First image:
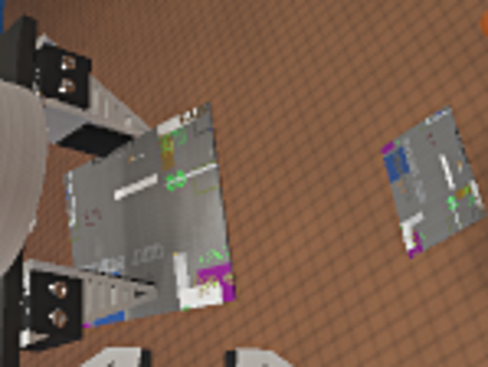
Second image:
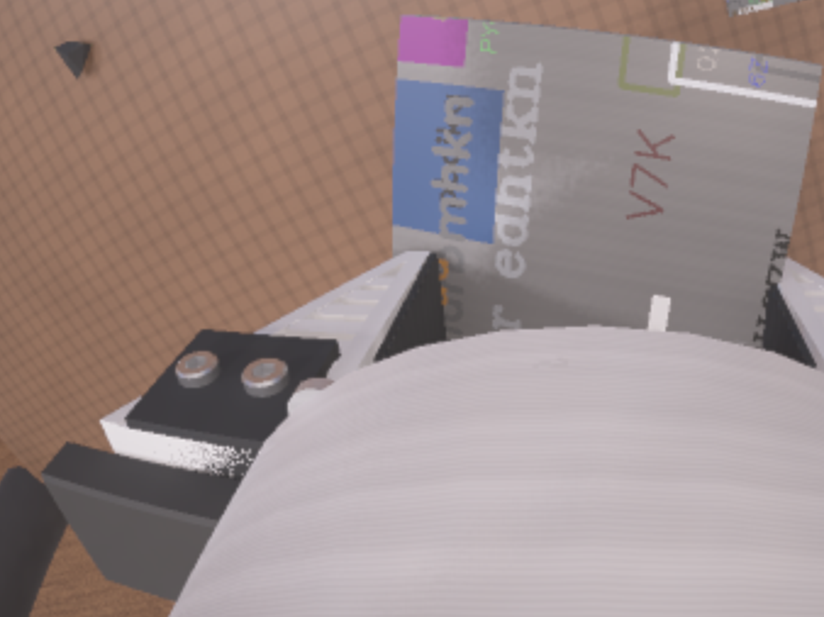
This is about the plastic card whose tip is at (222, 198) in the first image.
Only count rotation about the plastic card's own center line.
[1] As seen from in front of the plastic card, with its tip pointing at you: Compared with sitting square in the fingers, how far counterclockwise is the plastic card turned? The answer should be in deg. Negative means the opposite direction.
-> 12.1
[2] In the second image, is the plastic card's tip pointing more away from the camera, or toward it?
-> away
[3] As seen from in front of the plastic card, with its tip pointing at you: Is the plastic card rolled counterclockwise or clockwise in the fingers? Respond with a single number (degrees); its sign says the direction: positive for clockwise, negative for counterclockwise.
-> -12.1
